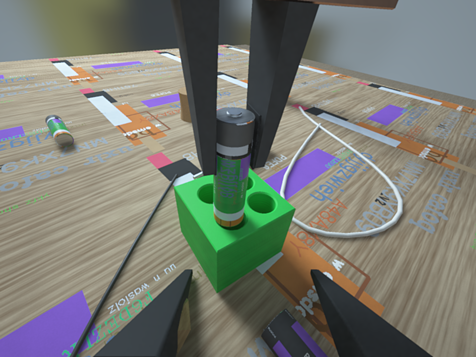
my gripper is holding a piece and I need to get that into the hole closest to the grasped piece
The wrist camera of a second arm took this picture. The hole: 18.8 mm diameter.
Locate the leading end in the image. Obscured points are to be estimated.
(228, 215)
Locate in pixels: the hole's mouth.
(231, 216)
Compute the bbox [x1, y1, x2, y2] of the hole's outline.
[216, 205, 246, 229]
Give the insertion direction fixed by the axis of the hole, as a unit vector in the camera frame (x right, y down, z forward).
[-0.06, 0.77, 0.64]
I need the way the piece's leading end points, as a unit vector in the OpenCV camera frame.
[-0.06, 0.77, 0.64]
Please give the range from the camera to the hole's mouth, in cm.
13.5 cm
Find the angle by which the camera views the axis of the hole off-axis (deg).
40
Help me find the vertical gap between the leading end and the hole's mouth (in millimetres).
0.1
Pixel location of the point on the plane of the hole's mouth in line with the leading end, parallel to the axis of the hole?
(228, 215)
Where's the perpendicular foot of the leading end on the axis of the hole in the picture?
(231, 216)
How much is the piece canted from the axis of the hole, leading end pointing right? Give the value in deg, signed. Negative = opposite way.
0
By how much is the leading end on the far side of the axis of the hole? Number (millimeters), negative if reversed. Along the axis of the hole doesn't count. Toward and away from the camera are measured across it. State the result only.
+0.9
